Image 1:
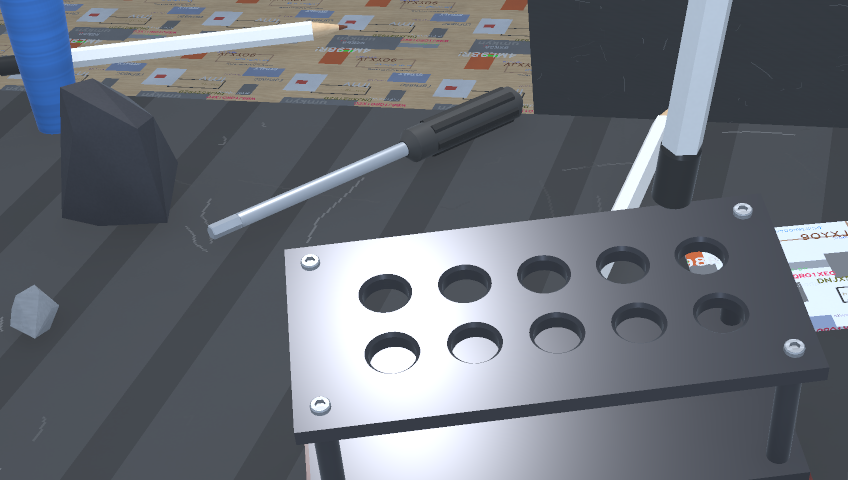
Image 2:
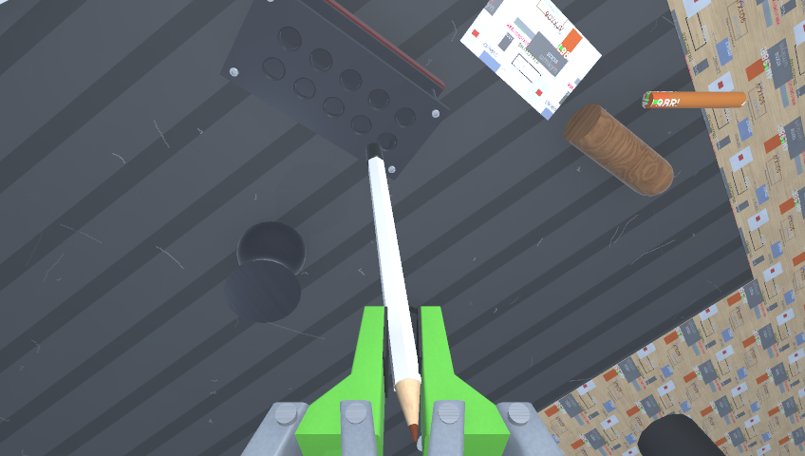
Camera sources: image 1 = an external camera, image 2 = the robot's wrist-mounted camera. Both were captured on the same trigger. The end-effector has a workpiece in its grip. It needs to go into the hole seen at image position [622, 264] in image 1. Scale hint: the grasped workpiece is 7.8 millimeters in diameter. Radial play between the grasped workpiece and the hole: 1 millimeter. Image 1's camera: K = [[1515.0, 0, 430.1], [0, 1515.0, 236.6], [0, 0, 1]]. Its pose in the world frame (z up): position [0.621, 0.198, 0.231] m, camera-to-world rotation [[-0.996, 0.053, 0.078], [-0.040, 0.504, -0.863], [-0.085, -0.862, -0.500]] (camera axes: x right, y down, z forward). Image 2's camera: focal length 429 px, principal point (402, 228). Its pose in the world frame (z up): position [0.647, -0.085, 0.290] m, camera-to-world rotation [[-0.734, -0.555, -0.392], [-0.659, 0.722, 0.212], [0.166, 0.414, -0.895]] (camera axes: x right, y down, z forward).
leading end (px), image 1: (670, 199)
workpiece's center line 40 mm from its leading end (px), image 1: (705, 27)
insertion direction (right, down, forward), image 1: [0.06, 0.72, 0.69]
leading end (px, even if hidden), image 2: (373, 149)
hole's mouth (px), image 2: (378, 99)
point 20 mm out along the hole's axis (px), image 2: (377, 114)
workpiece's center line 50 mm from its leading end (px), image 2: (382, 211)
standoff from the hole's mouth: 29 mm
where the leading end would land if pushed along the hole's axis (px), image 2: (375, 125)
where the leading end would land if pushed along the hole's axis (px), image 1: (664, 303)

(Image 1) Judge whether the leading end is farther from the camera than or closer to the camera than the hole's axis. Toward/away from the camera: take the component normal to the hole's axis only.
closer

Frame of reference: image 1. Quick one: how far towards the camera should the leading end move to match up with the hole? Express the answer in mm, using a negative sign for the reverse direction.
-11

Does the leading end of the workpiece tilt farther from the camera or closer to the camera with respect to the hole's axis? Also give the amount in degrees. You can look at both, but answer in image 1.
closer, 2°

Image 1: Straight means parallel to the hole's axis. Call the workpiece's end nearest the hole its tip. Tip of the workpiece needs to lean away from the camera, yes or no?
Yes
